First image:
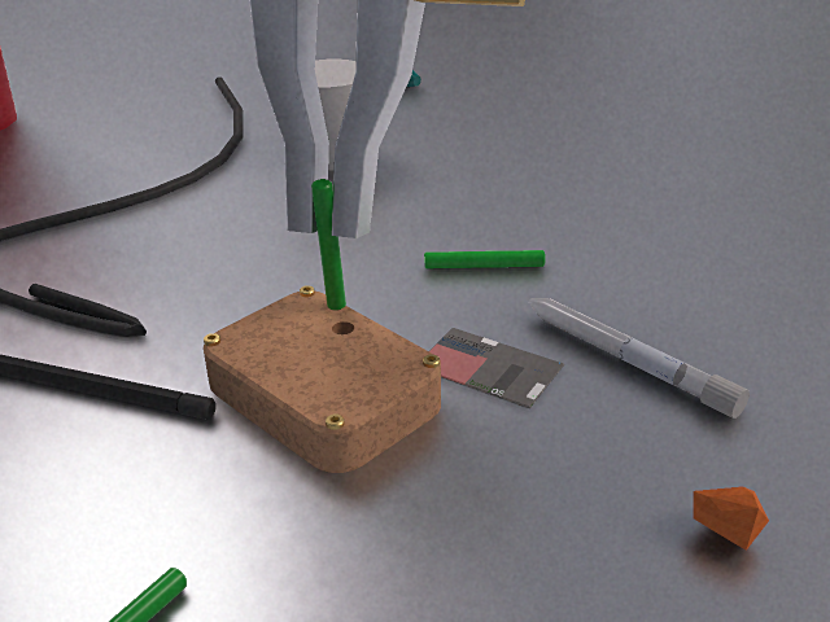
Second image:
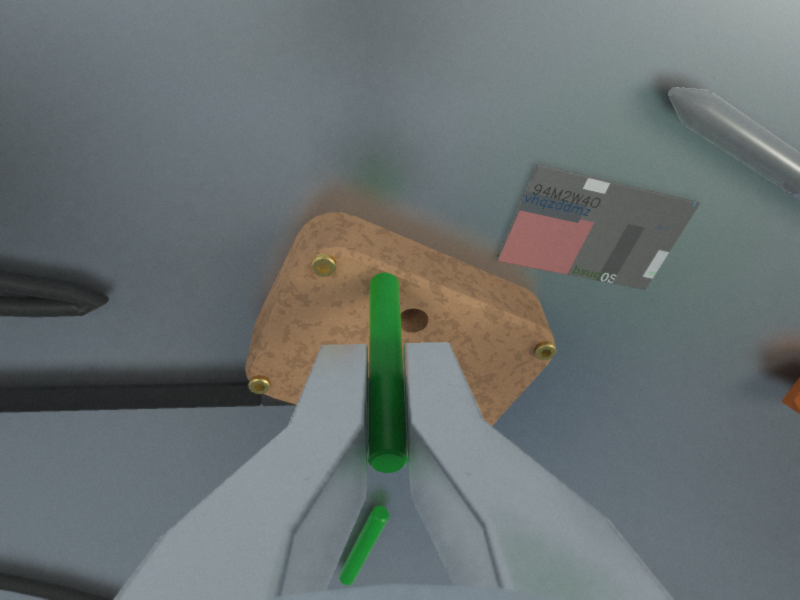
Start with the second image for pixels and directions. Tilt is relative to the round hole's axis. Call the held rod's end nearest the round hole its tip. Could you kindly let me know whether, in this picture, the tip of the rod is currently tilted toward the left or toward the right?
The tip is tilted toward the right.
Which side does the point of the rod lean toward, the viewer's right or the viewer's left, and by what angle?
The viewer's right, 1.7°
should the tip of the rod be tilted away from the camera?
yes
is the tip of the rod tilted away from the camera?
no
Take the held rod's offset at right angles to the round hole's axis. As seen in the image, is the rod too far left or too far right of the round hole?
Too far left
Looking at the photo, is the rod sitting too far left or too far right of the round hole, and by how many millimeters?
Too far left, 6.1 mm
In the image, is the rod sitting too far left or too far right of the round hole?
Left
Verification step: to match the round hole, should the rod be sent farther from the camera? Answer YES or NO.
YES
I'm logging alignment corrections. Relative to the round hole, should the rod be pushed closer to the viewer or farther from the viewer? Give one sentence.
It should be pushed farther from the viewer.
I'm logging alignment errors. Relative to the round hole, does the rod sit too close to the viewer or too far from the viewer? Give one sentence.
It sits too close to the viewer.
